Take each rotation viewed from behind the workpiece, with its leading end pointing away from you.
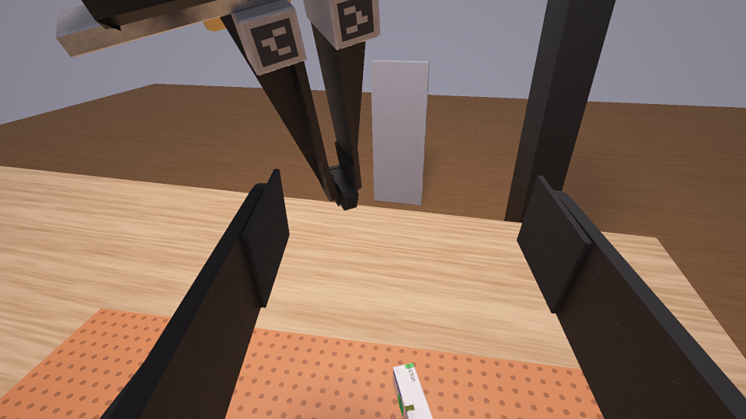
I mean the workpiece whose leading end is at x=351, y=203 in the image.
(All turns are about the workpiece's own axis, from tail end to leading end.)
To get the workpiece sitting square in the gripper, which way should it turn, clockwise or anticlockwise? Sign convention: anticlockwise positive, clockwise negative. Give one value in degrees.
-13
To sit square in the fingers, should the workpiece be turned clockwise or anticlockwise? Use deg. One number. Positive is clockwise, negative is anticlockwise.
13
